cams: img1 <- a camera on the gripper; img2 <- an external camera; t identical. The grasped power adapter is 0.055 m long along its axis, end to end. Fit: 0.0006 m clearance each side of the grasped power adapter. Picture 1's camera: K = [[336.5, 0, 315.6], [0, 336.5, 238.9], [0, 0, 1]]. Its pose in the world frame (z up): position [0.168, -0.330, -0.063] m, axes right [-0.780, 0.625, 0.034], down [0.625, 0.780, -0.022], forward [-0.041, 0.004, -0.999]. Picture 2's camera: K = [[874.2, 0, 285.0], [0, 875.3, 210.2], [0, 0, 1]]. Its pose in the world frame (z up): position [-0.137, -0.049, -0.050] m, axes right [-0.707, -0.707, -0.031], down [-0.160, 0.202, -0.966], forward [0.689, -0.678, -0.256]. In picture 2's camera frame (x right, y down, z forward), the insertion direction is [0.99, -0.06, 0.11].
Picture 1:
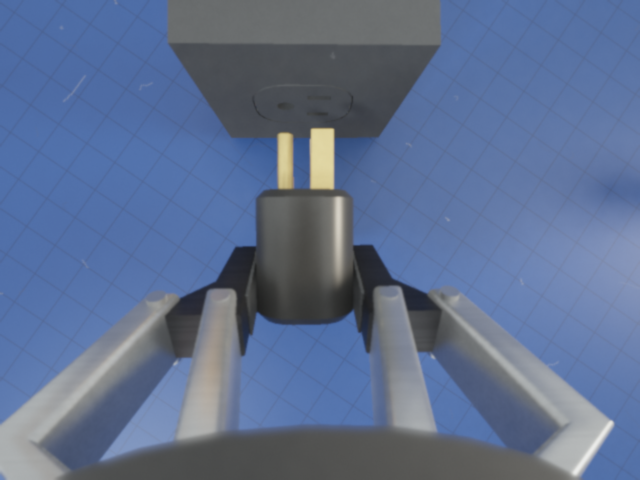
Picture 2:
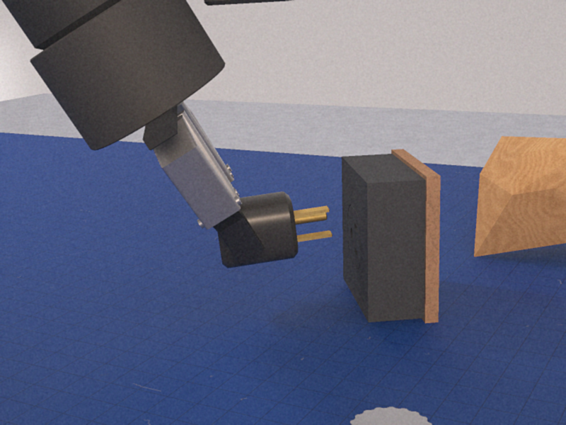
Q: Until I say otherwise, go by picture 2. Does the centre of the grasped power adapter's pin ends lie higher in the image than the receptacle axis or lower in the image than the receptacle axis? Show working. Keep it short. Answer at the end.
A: Tip at (328, 218), receptacle at (353, 236)
Gap along the axis ≈ 12.8 mm
Pushed straight in, it lands at (353, 216)
Its miss has a component of 20.0 px toward the top of the picture
Scale that way ≈ 2.0 px/mm
Offset = 20.0 / 2.0 = 10.0 mm
Final answer: higher
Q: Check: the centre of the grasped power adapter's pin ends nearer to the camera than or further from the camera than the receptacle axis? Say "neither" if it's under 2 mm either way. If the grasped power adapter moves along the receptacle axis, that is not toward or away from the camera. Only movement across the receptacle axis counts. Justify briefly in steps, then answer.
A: Picture 2: tip at (328, 218), receptacle at (353, 236)
Picture 1: tip at (304, 133), receptacle at (303, 106)
Let g be the gap along the axis, d the offset away from picture 2's camera, and s the offset downward in picture 2
s ≈ -10.0 mm
In picture 2 it looks 12.0 mm out along the axis: 0.98 g + 0.18 d = 12.0
In picture 1 it looks 0.2 mm across the axis (right is positive): -0.96 d + 0.28 s = 0.2
Solving: g = 12.8 mm, d = -3.1 mm
Final answer: nearer
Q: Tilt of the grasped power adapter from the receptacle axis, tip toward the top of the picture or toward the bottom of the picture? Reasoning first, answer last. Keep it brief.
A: Tip at (328, 218)
50 mm back along its center line: (228, 233)
If it were straight, that would be at (227, 224)
The difference has a component of 8.9 px toward the bottom of the picture
At about 2.04 px/mm, that's 8.9 / 2.04 = 4.4 mm
Its back end leans asin(4.4 / 50) = 5° that way, so its tip points toward the top of the picture
Final answer: up
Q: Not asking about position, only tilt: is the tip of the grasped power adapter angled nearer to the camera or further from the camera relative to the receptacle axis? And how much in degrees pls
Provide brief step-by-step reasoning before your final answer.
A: If it were straight, the grasped power adapter would be seen about 81° from end-on
It's seen about 83° from end-on
Its back end leans 83 - 81 = 2° further from the camera, so its tip points nearer to the camera
Final answer: nearer, 2°
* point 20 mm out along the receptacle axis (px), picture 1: (303, 165)
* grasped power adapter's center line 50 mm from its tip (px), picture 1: (305, 294)
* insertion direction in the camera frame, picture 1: [-0.01, -1.00, 0.02]
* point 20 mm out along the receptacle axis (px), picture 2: (314, 239)
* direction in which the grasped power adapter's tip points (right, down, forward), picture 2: [0.99, -0.15, 0.08]
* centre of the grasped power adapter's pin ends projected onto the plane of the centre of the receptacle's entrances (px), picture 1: (303, 92)
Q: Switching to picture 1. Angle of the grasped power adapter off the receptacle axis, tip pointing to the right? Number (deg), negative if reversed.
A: 0
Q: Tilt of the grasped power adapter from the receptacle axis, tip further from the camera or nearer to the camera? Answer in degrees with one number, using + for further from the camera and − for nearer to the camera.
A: -5
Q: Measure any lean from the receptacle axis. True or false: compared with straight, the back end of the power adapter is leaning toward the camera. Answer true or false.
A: false
